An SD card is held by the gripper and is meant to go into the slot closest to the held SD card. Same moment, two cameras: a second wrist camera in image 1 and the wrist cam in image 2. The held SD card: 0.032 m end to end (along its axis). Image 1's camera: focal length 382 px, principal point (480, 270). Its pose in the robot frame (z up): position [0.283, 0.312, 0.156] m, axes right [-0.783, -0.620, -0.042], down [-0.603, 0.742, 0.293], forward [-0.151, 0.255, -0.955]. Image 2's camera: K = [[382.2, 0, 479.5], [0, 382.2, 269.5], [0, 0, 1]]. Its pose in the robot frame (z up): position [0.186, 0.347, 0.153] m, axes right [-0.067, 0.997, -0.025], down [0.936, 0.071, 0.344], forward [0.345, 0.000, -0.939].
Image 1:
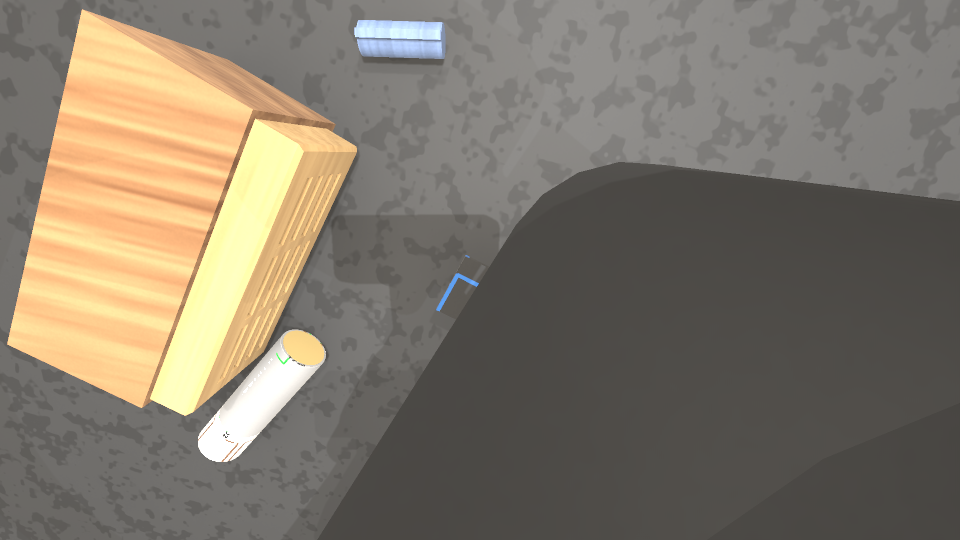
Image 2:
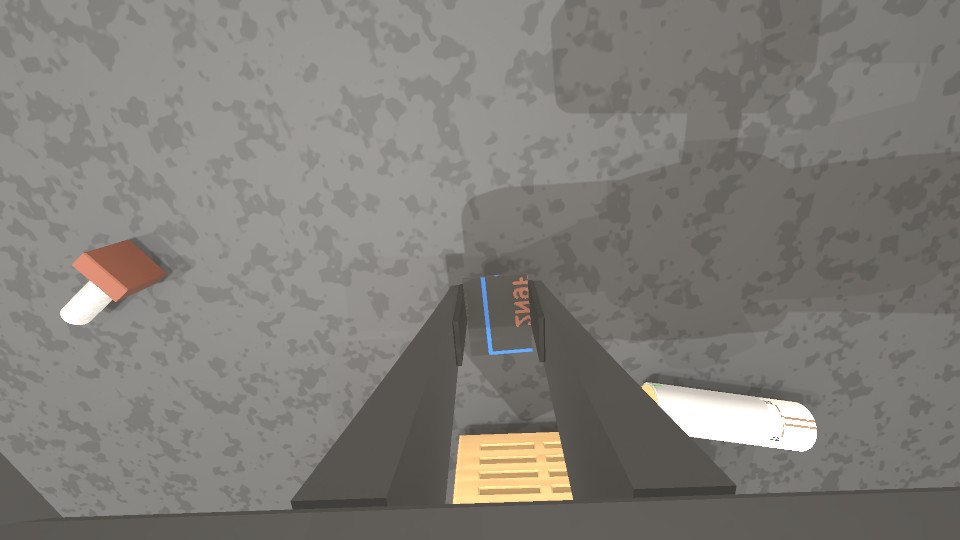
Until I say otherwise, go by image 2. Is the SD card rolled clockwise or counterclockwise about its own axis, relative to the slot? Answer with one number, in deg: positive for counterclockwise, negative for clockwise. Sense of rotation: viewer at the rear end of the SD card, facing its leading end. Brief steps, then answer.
Across its leading end, its midline runs from (471, 355) to (532, 350)
Matched to the slot, that would run from (471, 355) to (532, 350)
So it's rolled about 0°
=> 0

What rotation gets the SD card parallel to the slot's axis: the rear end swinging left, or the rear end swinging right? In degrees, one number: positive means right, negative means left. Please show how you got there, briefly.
Leading end at (501, 352)
30 mm back along its center line: (494, 280)
If it were straight, that would be at (497, 282)
The difference has a component of 3.0 px left
At about 2.71 px/mm, that's 3.0 / 2.71 = 1.1 mm
Its rear end leans asin(1.1 / 30) = 2° that way, so its leading end points right
=> 2

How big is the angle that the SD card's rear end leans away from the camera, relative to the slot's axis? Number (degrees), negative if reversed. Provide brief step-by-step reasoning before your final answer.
Leading end at (501, 352)
30 mm back along its center line: (494, 280)
If it were straight, that would be at (497, 282)
The difference has a component of 1.8 px farther from the camera
At about 1.01 px/mm, that's 1.8 / 1.01 = 1.8 mm
Its rear end leans asin(1.8 / 30) = 3° that way, so its leading end points closer to the camera
=> 3
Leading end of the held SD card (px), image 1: (450, 282)
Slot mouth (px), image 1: (316, 206)
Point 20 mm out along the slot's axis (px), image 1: (366, 235)
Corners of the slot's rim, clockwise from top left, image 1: (328, 176), (331, 176), (304, 234), (301, 236)
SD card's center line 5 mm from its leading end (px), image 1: (462, 288)
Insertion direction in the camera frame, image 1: [-0.86, -0.50, -0.11]
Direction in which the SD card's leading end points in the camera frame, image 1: [-0.88, -0.45, -0.16]
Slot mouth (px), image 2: (508, 459)
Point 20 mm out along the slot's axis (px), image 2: (505, 423)
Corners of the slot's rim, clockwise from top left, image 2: (480, 458), (535, 456), (536, 461), (480, 463)
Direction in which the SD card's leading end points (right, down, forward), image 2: [0.10, 0.95, 0.28]
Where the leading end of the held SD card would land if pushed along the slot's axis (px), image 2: (508, 459)
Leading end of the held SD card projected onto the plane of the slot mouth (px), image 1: (316, 206)
